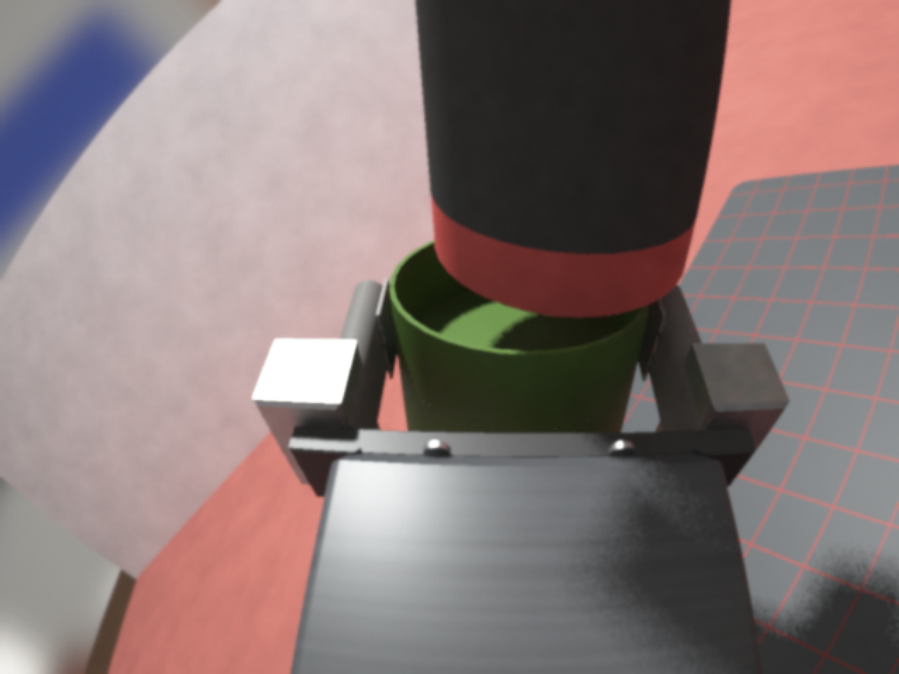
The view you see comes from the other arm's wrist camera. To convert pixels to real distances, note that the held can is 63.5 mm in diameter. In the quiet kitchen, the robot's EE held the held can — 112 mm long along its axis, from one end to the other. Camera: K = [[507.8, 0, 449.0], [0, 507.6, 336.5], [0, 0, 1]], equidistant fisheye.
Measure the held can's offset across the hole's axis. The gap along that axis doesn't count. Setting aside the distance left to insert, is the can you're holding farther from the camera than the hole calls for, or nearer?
Farther

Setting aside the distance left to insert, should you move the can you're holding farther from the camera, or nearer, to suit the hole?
Nearer

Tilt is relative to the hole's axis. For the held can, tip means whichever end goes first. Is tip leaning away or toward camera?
away

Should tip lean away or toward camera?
toward

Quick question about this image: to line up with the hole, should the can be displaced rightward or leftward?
It should be displaced leftward.

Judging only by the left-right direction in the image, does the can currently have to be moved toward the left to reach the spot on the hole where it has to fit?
Yes
